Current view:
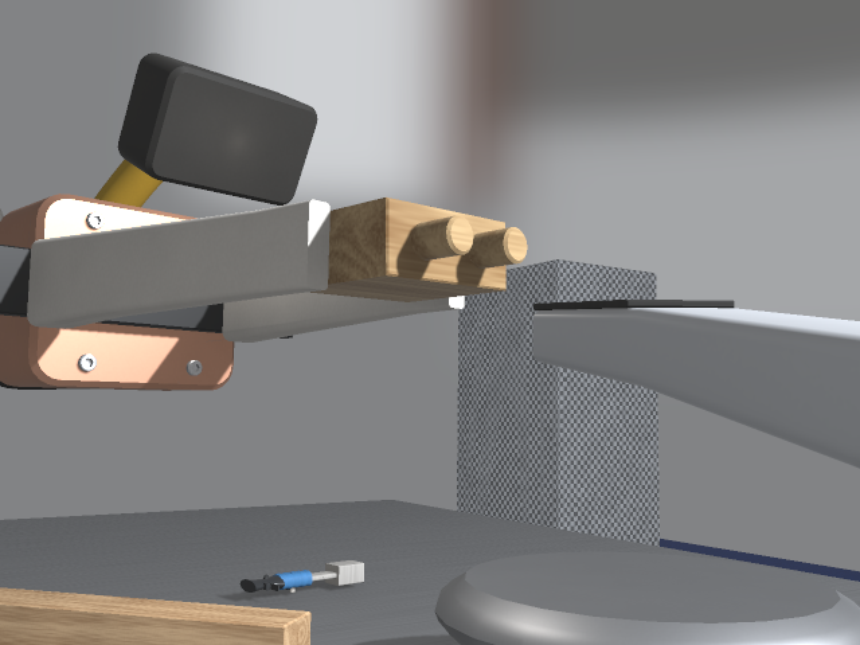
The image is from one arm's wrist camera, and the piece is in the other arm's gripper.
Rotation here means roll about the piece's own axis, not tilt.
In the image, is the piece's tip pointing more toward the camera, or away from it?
toward
